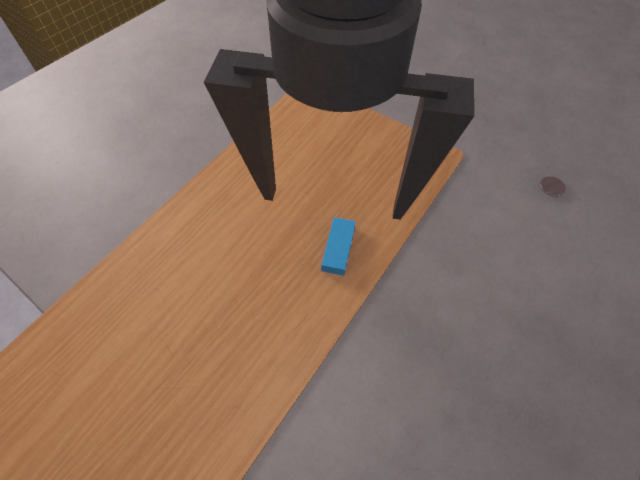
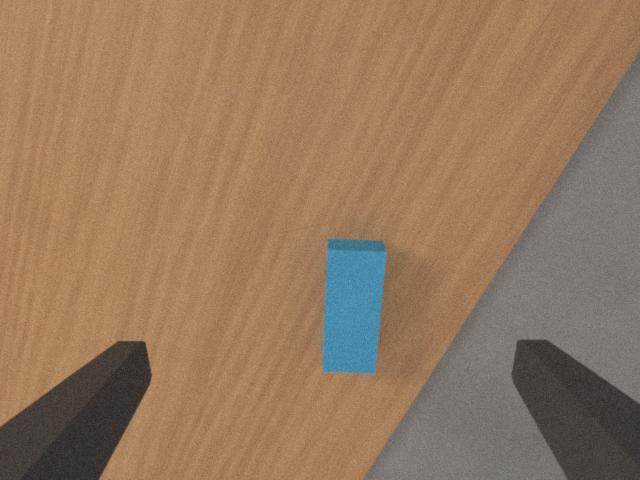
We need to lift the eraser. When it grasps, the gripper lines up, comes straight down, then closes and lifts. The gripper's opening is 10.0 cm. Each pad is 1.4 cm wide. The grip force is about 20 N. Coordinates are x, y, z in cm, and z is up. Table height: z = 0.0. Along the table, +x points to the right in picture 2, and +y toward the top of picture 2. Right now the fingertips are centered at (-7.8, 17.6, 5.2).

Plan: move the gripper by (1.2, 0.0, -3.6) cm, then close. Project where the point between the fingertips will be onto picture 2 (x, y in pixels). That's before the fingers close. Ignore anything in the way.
(363, 295)

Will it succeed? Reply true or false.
false

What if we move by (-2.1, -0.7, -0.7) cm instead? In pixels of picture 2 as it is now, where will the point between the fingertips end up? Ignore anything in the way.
(259, 362)

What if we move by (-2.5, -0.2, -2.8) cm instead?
(255, 312)

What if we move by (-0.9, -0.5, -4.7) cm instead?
(304, 293)

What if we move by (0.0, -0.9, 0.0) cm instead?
(329, 386)

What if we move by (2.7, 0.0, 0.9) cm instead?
(436, 382)
